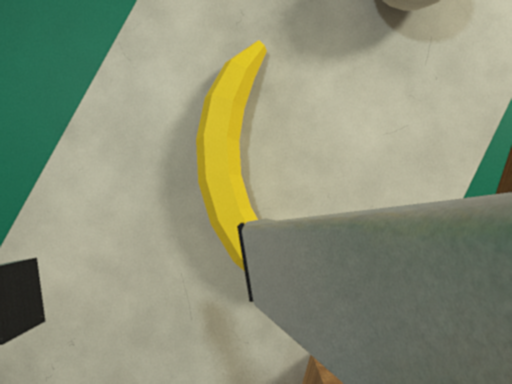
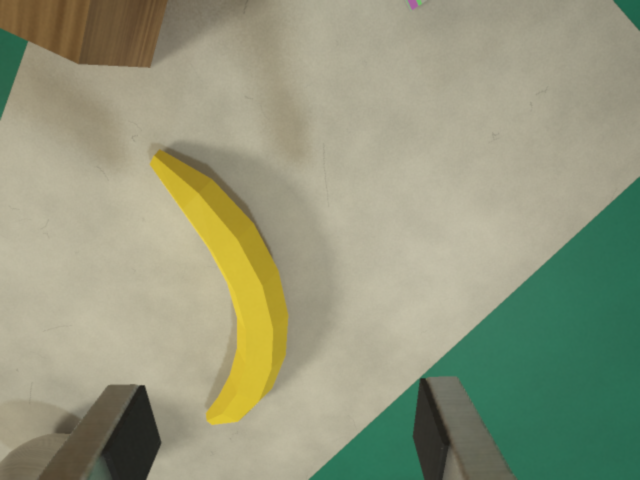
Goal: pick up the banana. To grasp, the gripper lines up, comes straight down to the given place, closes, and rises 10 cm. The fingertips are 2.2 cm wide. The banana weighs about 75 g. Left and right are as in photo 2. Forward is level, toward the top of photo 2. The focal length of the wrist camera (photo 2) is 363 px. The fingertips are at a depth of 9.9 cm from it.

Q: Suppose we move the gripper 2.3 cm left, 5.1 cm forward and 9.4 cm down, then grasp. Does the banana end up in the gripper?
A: No.

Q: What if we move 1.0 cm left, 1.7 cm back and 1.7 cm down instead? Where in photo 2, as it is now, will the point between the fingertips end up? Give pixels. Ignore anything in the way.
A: (260, 406)
